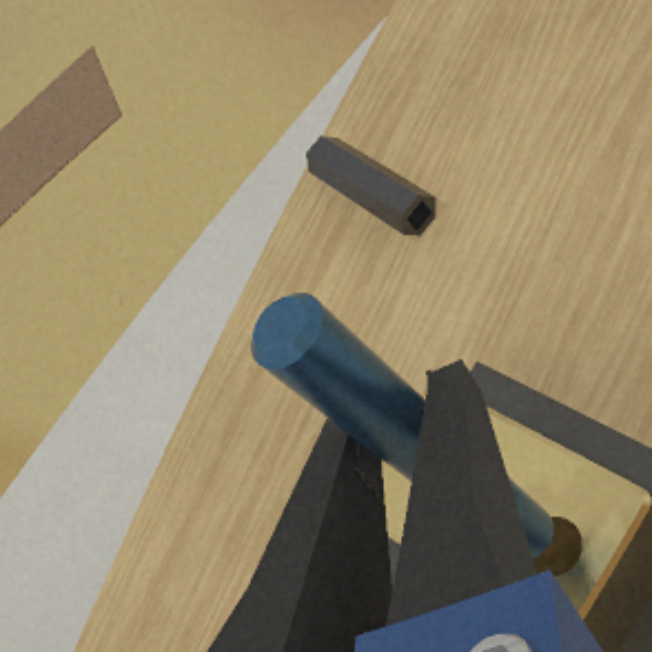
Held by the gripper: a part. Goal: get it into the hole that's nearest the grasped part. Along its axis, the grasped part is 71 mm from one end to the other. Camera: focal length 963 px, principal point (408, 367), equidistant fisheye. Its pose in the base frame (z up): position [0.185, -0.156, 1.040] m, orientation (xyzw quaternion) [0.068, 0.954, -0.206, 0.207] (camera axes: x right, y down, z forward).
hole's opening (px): (552, 546)
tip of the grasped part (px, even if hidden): (529, 535)
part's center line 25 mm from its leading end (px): (463, 480)
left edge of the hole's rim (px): (523, 549)
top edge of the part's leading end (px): (529, 515)
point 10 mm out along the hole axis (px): (535, 534)
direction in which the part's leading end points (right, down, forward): [0.48, 0.46, 0.75]
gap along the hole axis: 8.7 mm
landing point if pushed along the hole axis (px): (544, 545)
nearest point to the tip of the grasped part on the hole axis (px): (537, 535)

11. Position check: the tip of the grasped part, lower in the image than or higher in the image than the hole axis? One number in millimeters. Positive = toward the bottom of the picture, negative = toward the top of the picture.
-0.3

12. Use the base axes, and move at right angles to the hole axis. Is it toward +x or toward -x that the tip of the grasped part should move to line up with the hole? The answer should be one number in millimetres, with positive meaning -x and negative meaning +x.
+1.4

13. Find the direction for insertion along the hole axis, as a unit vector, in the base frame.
[0.00, 0.00, -1.00]

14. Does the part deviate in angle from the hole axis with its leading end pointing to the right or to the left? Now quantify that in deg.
right, 4°

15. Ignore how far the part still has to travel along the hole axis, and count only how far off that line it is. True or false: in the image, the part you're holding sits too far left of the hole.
True

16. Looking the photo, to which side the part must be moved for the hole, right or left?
Right

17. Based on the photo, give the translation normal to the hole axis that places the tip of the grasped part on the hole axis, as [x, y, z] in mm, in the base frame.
[-1.4, 0.4, 0.0]

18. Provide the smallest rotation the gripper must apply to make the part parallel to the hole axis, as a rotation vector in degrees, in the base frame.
[-7, -4, 0]

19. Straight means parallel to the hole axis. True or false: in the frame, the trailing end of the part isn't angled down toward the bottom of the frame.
True

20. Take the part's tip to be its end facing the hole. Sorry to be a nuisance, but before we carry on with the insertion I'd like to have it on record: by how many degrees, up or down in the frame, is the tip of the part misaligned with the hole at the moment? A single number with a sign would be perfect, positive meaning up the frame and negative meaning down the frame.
-7°
